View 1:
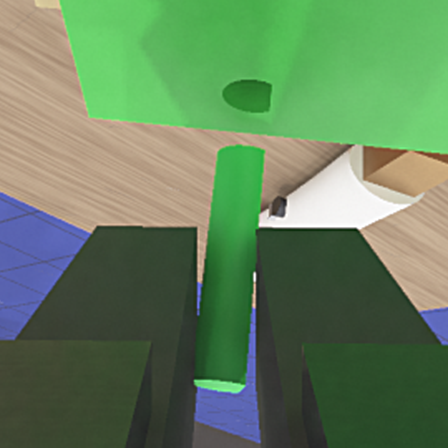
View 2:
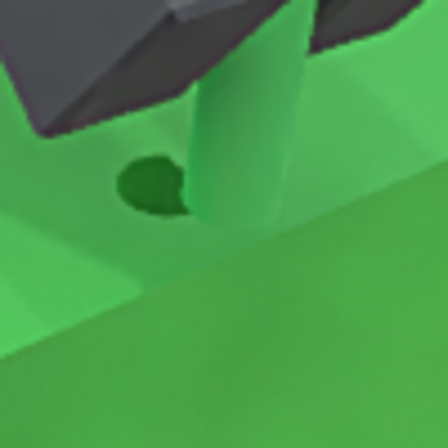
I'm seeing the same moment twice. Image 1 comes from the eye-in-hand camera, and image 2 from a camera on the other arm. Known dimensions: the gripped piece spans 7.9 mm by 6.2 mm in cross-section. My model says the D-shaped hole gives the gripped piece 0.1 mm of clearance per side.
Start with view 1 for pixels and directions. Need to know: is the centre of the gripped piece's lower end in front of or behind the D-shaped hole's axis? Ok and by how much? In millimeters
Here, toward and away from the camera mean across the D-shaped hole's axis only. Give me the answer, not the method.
9 mm behind
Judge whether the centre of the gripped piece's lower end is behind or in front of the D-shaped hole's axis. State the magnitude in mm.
9 mm behind
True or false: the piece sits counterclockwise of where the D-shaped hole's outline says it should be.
False.
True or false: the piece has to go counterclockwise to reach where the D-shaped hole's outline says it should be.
True.
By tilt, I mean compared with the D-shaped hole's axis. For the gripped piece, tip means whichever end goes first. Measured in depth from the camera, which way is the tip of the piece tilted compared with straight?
Toward the camera
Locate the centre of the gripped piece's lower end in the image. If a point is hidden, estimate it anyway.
(245, 156)
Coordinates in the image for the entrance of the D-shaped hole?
(252, 96)
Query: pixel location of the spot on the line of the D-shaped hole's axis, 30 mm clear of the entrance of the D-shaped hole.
(230, 324)
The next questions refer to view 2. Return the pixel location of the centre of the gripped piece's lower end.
(233, 196)
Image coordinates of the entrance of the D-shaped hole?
(166, 185)
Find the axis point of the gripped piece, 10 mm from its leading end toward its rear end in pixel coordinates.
(248, 95)
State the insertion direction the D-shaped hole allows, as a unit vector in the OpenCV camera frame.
[0.04, 0.70, 0.71]
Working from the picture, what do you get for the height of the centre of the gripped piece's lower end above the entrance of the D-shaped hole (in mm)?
4
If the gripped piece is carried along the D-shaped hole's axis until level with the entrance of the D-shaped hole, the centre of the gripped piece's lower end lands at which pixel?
(229, 242)
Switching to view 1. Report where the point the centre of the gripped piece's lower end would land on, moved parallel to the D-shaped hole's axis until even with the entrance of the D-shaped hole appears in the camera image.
(248, 128)
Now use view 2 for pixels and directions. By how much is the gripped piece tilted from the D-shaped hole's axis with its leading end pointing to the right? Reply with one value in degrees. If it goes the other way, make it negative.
-2.9
